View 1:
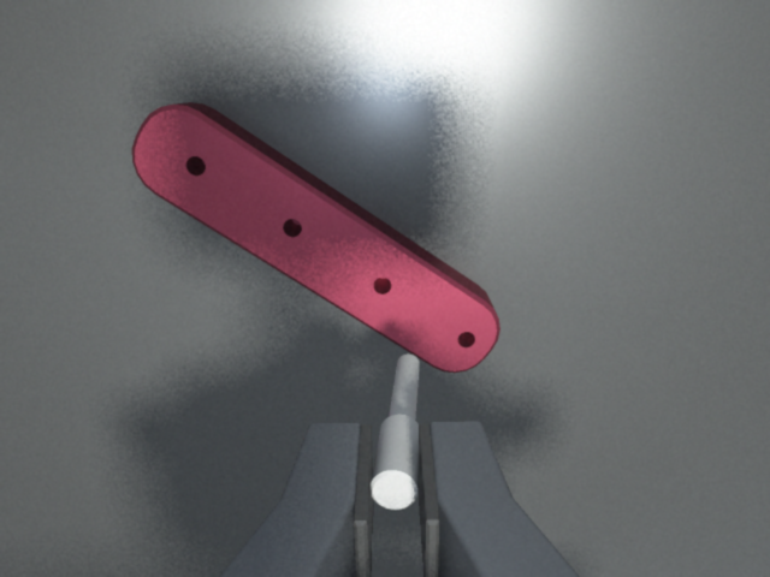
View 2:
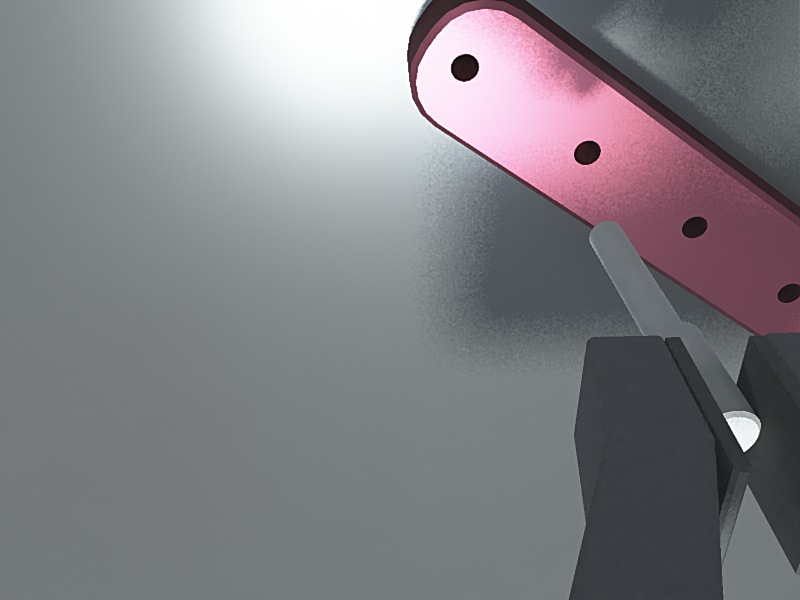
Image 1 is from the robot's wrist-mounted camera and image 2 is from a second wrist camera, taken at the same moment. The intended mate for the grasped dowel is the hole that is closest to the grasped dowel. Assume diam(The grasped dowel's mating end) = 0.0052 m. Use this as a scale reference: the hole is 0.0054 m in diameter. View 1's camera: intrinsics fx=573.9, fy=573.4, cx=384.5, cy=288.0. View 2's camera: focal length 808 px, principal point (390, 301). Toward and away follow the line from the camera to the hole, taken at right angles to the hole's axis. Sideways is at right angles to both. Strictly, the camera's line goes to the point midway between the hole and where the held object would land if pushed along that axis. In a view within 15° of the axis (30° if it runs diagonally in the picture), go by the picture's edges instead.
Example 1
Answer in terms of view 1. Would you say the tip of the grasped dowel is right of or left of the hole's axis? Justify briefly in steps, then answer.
Tip at (408, 364), hole at (382, 285)
Gap along the axis ≈ 39.9 mm
Pushed straight in, it lands at (404, 301)
Its miss has a component of 21.6 px right
Scale that way ≈ 3.39 px/mm
Offset = 21.6 / 3.39 = 6.4 mm
Final answer: Right

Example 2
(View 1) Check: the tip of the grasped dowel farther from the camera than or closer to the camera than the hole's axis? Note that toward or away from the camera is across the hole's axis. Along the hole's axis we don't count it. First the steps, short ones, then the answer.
View 1: tip at (408, 364), hole at (382, 285)
View 2: tip at (605, 235), hole at (587, 152)
Let g be the gap along the axis, d the offset away from view 1's camera, and s the offset to the right in view 1
s ≈ 6.4 mm
In view 1 it looks 17.9 mm out along the axis: 0.34 g + 0.94 d - 0.05 s = 17.9
In view 2 it looks 12.7 mm out along the axis: 0.48 g - 0.76 d - 0.43 s = 12.7
Solving: g = 40.0 mm, d = 4.9 mm
Final answer: Farther
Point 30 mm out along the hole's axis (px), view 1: (380, 327)
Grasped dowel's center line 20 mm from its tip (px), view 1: (402, 410)
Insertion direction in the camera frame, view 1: [0.01, -0.34, 0.94]
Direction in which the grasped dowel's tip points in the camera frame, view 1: [0.09, -0.34, 0.94]
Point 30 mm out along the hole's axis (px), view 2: (625, 230)
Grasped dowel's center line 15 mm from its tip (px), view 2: (638, 290)
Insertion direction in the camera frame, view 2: [-0.02, -0.59, 0.81]
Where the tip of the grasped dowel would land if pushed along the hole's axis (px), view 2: (558, 129)

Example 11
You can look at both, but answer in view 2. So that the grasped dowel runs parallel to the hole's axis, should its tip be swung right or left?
Right

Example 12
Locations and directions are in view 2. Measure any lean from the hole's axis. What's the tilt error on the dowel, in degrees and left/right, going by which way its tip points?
4° left
